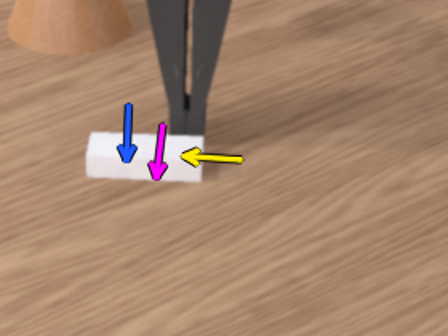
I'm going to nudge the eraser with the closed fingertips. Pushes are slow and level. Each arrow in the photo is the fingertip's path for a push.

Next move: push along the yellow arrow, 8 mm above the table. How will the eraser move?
It slides along with almost no turn.
